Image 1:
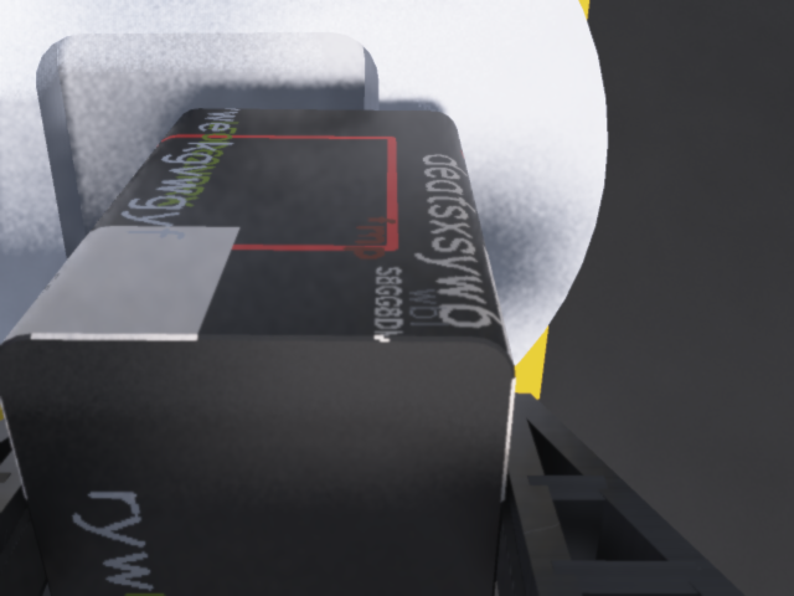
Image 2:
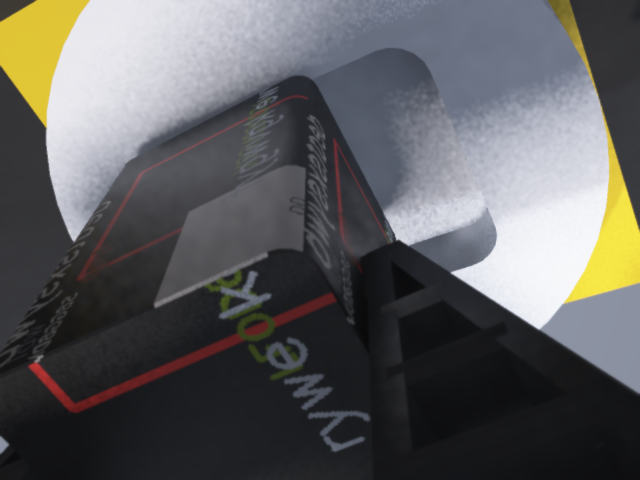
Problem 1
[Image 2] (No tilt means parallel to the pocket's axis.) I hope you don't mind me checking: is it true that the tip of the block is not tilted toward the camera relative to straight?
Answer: Yes

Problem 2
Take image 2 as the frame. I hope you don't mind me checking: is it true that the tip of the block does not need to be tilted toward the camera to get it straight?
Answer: No

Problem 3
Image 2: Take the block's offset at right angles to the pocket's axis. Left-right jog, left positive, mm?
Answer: -15.8 mm

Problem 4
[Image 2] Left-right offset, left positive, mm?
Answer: 15.8 mm

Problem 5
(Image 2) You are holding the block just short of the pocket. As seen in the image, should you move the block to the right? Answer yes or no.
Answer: Yes

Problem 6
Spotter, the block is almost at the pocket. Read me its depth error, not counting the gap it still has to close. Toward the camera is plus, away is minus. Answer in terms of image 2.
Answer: -5.7 mm

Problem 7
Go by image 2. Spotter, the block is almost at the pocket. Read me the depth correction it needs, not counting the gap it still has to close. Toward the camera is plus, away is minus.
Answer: +5.7 mm

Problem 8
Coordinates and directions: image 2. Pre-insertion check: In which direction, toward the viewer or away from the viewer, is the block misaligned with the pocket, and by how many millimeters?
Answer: Away from the viewer, 5.7 mm

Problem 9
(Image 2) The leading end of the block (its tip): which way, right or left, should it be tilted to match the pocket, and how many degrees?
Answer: Right, 6.6°

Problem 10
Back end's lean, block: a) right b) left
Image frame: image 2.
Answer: a

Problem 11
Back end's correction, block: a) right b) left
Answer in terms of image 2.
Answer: b
